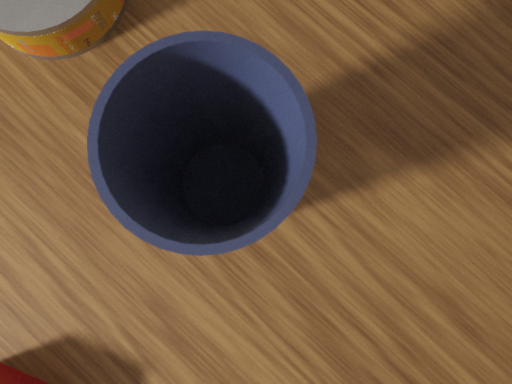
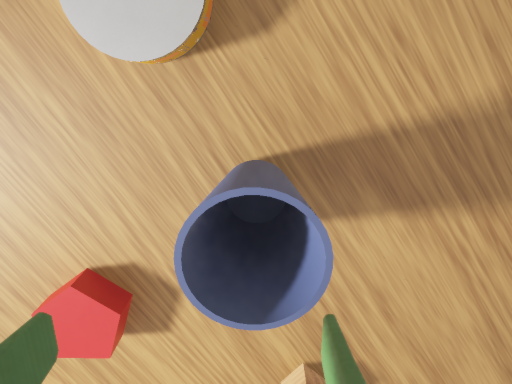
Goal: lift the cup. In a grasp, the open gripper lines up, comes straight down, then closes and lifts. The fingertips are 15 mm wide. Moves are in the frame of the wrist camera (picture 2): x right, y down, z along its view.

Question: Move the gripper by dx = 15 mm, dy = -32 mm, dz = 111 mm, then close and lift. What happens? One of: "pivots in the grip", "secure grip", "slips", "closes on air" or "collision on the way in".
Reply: collision on the way in

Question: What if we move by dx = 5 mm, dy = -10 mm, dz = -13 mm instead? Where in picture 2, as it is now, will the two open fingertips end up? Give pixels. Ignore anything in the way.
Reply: [44, 311] and [353, 313]

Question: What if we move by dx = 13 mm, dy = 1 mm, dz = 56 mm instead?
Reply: [162, 281] and [329, 282]
